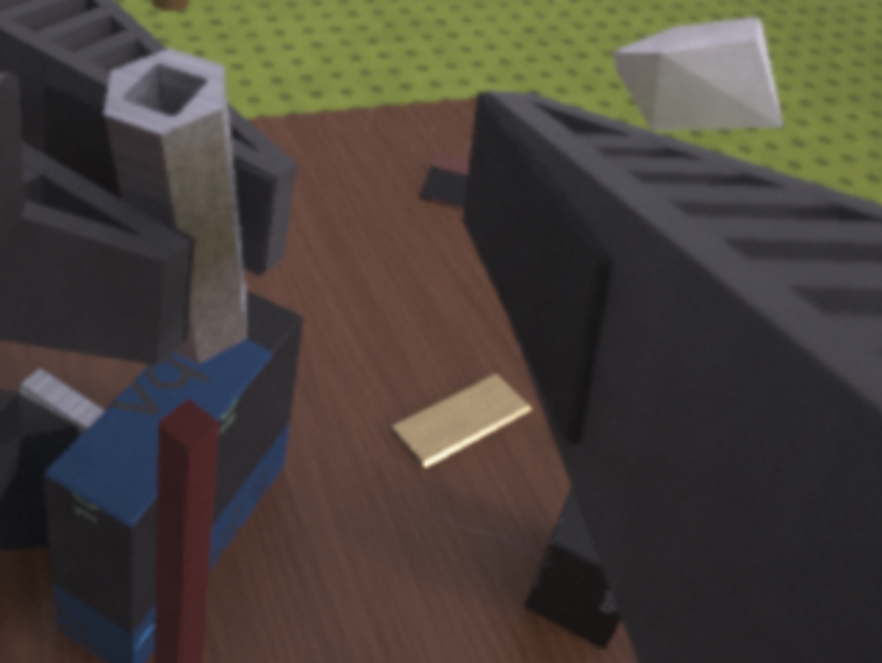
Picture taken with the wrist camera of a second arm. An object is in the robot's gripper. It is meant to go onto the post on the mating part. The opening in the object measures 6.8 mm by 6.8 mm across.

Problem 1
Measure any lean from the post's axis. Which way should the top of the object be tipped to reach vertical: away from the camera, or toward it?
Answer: away

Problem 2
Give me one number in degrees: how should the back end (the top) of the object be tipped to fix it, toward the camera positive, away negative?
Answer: -8°

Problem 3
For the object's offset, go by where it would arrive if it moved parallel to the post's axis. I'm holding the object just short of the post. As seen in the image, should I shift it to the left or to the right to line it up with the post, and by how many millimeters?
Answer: To the left, 1 mm

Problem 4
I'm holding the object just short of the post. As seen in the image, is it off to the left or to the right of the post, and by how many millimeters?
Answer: To the right, 1 mm

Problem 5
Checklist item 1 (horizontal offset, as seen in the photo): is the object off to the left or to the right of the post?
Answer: Right

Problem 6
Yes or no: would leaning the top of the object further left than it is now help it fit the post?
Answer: no

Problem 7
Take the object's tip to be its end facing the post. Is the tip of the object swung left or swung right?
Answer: It's swung right.

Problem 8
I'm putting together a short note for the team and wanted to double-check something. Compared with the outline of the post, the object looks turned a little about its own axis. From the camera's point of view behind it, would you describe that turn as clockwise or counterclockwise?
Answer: Counterclockwise

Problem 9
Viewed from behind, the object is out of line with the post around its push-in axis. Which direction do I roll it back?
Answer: Clockwise

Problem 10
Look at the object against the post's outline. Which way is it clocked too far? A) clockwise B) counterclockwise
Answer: B

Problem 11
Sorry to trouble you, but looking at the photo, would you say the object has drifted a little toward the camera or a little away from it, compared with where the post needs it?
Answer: away
